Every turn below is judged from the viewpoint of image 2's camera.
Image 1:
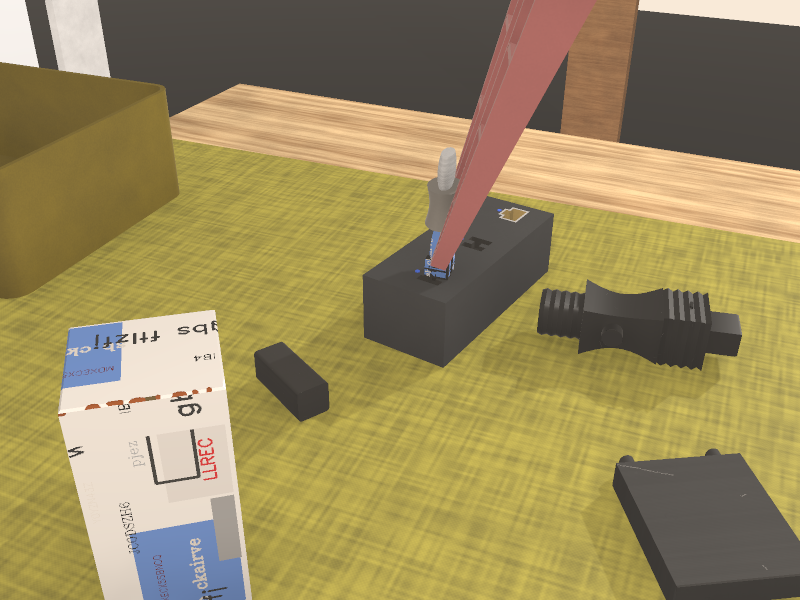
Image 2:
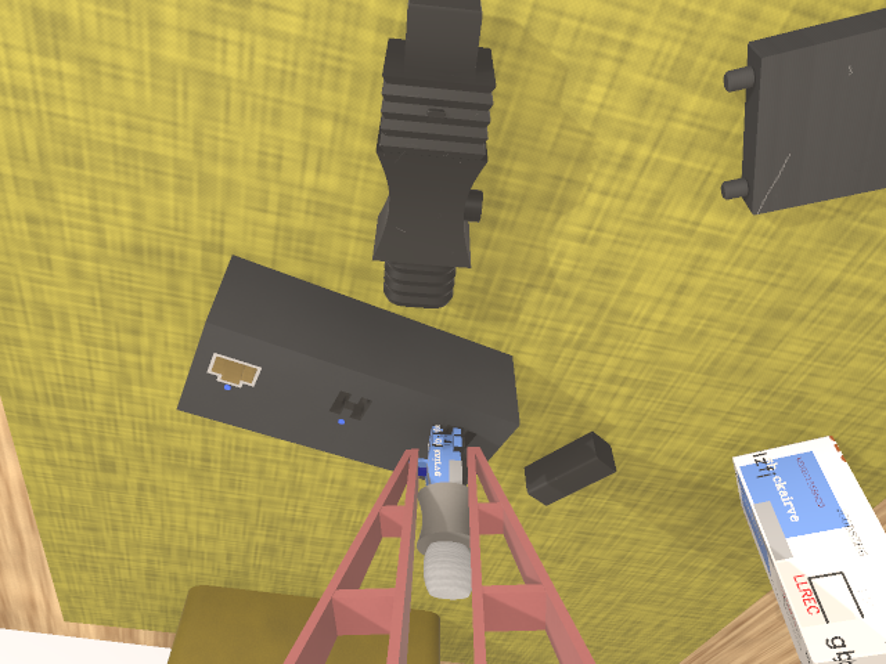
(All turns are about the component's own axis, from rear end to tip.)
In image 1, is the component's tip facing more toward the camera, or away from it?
Away
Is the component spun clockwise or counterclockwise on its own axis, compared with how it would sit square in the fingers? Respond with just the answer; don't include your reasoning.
Clockwise
